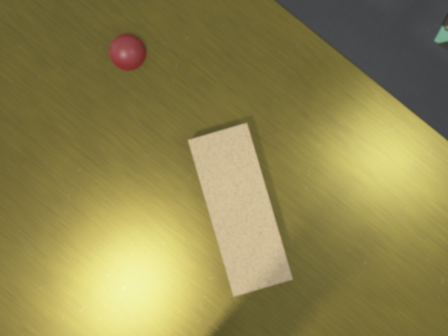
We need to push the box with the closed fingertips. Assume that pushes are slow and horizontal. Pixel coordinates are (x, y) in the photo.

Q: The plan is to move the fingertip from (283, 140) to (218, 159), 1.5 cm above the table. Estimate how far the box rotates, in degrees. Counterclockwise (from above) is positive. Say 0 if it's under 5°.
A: 27
